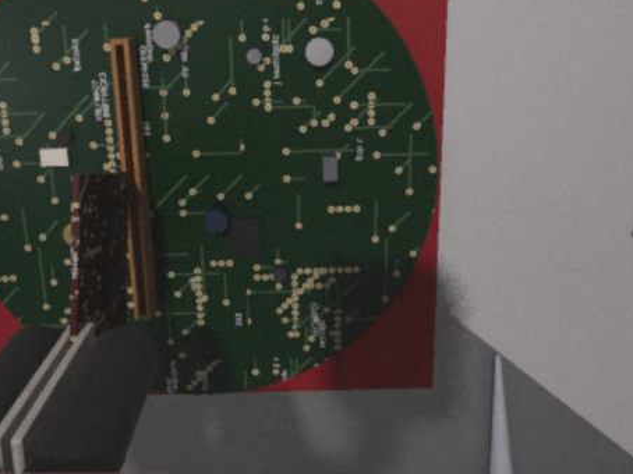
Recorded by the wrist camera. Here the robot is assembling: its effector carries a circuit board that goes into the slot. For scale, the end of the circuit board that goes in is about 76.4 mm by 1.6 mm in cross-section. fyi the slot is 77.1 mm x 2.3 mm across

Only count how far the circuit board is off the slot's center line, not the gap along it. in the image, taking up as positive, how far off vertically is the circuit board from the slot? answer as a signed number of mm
-32.4 mm

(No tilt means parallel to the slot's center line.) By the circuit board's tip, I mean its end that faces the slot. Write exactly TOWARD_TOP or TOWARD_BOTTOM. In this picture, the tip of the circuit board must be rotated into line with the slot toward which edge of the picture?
TOWARD_TOP

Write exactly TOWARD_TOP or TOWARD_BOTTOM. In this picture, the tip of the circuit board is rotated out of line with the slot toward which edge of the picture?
TOWARD_BOTTOM
